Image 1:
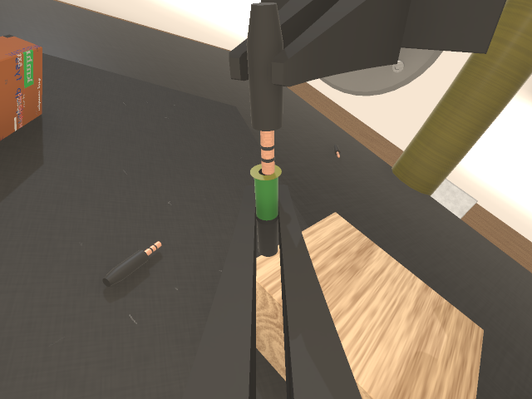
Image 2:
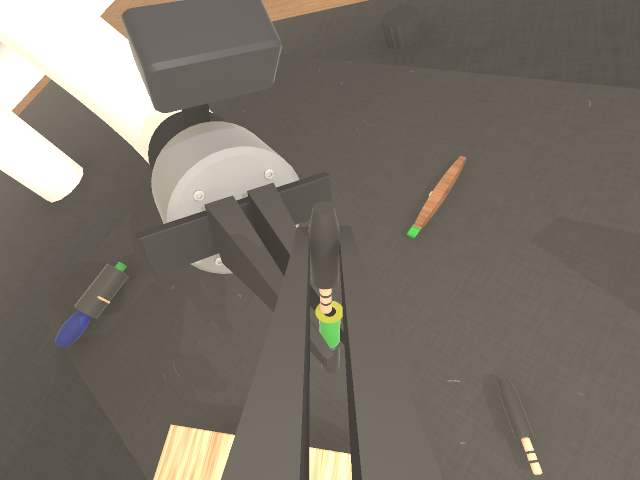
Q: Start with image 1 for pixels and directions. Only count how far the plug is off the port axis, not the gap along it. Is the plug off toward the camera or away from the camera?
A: toward the camera
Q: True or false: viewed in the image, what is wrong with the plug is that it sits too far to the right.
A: True
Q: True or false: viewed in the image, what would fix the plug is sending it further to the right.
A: False
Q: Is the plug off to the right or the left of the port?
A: It's off to the right.
